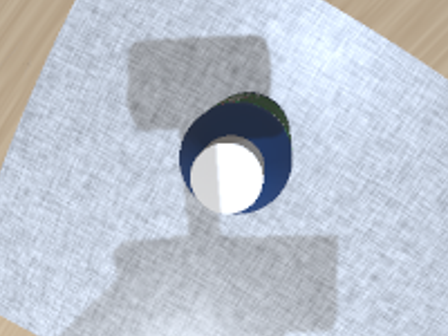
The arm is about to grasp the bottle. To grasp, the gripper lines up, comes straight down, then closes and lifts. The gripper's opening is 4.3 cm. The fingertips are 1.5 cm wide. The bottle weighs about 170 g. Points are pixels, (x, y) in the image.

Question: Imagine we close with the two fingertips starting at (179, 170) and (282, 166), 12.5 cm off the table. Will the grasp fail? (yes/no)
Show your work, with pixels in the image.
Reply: Way in: clear.
The fingers overlap it by 1.8 cm from their tips.
Width at the pads: 2.7 cm
Once gripped, the pads press on it head-on.
Weight: about 170 g
Center of mass: (241, 147), 0.1 cm horizontally from the middle of where it's gripped
The pads can hold that.
Answer: no
